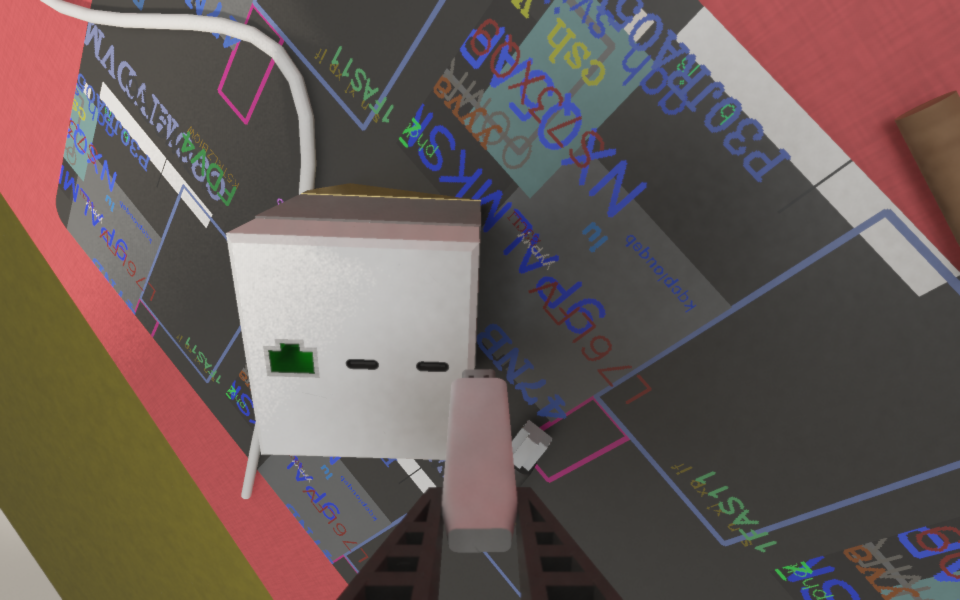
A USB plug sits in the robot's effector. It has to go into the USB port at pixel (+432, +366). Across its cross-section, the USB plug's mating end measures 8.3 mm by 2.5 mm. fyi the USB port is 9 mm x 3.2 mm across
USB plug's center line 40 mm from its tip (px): (479, 505)
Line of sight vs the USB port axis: 30°
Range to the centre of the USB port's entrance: 13.2 cm
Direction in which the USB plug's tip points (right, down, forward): [-0.01, -0.45, 0.89]
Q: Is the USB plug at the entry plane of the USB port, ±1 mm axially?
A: No
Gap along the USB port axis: 9.0 mm
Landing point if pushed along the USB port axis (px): (478, 355)
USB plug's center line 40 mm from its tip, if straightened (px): (478, 490)
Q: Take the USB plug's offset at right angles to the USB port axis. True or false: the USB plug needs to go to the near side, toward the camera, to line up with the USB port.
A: False
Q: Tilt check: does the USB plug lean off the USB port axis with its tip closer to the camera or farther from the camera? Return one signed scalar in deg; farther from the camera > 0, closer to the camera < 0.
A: -5
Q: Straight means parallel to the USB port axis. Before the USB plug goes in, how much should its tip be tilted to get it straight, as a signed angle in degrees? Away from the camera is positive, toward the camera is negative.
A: +5°
